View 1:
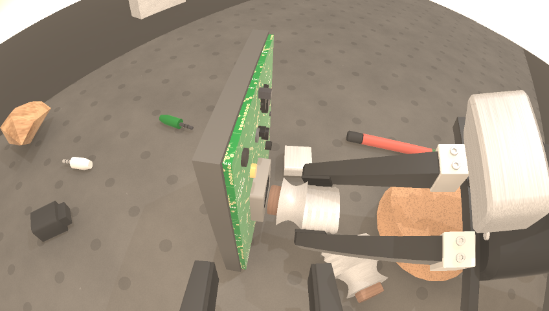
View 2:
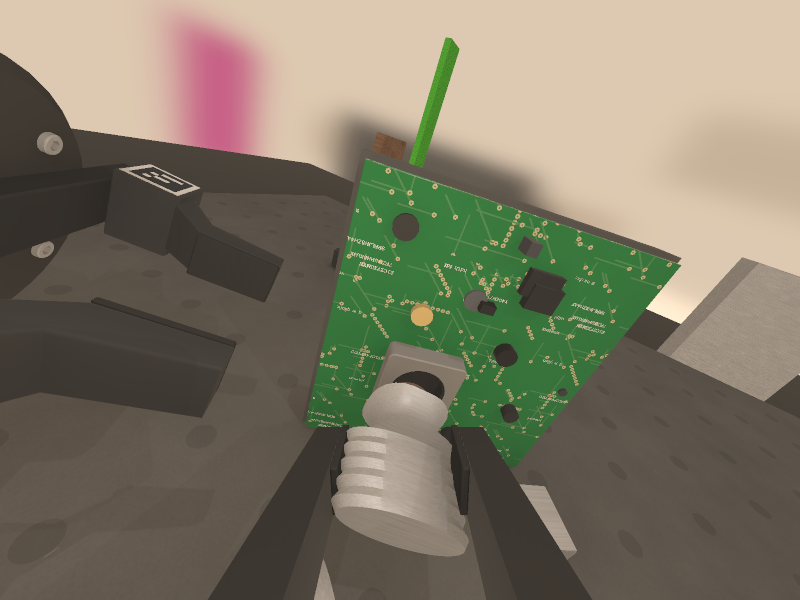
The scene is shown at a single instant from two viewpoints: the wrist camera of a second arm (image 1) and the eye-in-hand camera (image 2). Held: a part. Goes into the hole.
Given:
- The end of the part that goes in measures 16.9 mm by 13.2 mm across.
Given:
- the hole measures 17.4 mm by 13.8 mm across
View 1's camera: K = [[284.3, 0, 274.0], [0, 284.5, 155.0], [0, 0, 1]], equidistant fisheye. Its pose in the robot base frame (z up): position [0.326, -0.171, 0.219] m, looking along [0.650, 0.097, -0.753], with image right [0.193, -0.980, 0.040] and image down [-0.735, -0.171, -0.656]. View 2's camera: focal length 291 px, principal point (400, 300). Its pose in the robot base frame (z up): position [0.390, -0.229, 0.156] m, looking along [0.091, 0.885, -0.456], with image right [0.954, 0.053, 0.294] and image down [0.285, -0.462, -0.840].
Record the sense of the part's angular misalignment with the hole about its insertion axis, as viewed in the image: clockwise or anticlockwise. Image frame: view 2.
clockwise
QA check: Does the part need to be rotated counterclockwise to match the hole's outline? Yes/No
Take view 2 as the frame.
Yes
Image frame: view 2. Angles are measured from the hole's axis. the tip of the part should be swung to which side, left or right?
left
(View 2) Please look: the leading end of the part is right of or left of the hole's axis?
Left
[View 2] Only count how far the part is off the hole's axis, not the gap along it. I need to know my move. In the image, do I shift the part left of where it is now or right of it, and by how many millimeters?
Right of it, 4.2 mm
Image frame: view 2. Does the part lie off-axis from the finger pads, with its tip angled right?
Yes
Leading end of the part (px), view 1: (269, 199)
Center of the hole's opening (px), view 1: (266, 191)
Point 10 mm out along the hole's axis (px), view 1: (284, 193)
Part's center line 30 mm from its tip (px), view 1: (322, 207)
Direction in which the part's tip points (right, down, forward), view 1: [-0.98, -0.15, 0.10]
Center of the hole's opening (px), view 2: (417, 392)
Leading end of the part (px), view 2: (405, 400)
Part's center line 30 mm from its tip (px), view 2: (403, 491)
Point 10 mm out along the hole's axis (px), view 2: (418, 416)
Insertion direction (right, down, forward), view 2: [0.00, -0.48, 0.88]
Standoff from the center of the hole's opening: 2.1 mm
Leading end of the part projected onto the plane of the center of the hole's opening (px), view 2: (405, 395)
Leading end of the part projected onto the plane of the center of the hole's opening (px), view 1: (265, 198)
